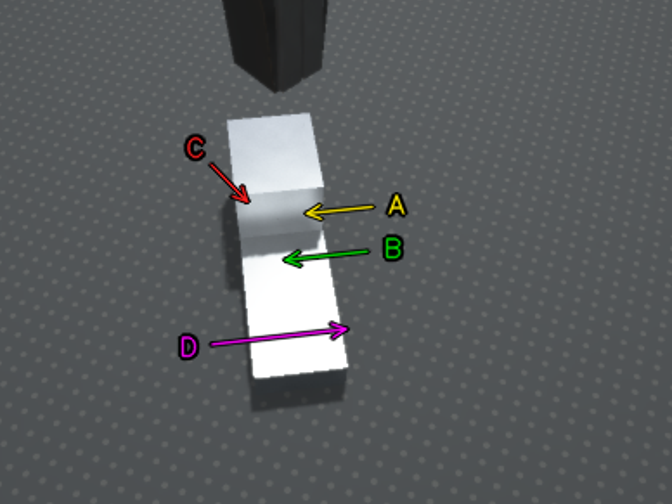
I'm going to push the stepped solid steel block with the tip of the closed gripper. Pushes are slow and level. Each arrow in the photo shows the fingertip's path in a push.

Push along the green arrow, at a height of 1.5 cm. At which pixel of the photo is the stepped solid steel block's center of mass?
(280, 228)

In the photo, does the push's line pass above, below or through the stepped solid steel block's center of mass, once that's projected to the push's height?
Below it

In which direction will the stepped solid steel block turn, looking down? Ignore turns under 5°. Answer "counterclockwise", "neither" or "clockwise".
clockwise
